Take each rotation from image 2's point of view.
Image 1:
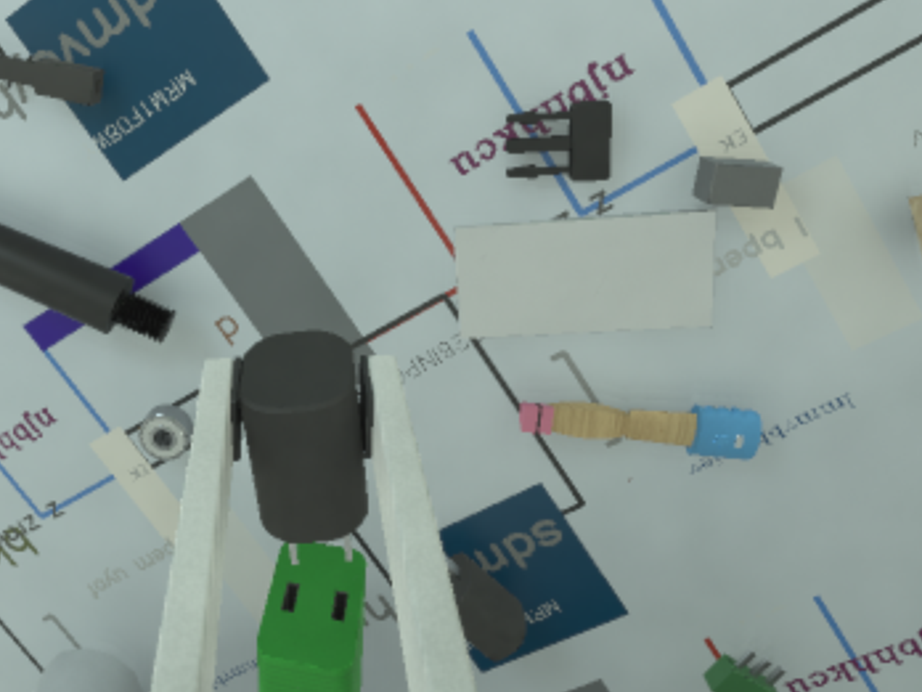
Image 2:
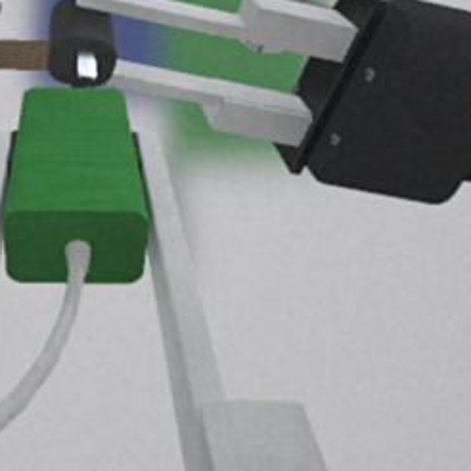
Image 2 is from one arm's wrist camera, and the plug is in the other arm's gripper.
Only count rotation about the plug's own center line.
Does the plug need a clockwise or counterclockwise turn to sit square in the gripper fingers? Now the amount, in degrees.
2° clockwise
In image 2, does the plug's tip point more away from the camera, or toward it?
Toward
